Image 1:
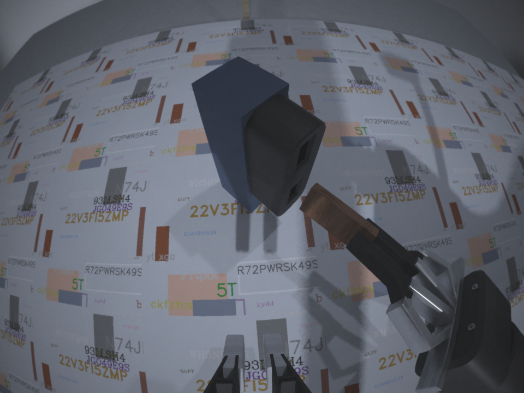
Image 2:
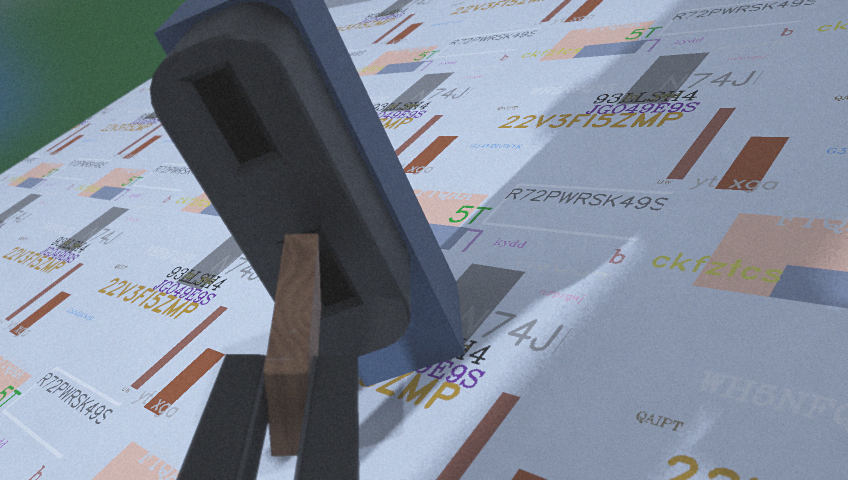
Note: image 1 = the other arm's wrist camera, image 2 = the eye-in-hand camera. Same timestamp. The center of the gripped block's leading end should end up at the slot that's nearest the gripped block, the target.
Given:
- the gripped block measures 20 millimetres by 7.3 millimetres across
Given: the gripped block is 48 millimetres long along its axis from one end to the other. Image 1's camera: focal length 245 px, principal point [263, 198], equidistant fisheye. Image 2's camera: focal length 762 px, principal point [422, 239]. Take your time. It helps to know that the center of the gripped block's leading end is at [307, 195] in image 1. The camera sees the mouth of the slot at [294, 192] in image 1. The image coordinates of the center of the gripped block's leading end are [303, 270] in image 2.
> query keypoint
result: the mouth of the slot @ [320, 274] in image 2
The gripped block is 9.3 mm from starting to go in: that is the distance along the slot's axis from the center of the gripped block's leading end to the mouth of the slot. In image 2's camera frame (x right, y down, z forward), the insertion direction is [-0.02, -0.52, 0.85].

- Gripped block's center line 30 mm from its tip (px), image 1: [345, 224]
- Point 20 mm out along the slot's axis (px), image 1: [317, 211]
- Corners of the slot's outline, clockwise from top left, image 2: [285, 246], [317, 235], [354, 301], [324, 311]
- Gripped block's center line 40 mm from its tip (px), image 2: [291, 384]
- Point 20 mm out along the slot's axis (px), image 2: [312, 324]
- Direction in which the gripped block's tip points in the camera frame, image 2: [-0.08, -0.50, 0.86]
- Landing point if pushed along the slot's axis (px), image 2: [307, 249]
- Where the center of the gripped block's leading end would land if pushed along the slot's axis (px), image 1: [296, 186]
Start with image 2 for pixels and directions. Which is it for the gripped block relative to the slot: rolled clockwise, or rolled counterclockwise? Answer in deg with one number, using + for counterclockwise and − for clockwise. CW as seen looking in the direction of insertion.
-24.3
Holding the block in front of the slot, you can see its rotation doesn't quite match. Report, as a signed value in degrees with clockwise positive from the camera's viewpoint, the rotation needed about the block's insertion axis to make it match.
-24.3 degrees
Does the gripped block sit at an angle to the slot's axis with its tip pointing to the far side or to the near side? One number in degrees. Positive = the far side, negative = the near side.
2.0
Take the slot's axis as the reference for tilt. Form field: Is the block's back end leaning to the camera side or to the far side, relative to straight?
The back end leans 2.0° to the camera side.
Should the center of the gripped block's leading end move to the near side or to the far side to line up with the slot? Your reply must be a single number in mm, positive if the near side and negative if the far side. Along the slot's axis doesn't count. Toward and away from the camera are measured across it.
-6.6
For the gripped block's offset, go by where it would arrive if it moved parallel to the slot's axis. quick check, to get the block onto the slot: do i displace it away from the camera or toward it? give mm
away from the camera, 6.6 mm
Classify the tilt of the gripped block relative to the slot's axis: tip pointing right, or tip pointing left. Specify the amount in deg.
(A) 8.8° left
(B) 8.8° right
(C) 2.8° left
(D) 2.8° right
C
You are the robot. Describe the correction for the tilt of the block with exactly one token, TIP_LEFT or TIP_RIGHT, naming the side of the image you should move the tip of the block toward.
TIP_RIGHT
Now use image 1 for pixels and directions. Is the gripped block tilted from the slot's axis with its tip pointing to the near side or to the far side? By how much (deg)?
Near side, 1.4°
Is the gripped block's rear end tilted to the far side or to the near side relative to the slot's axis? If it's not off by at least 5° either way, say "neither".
neither
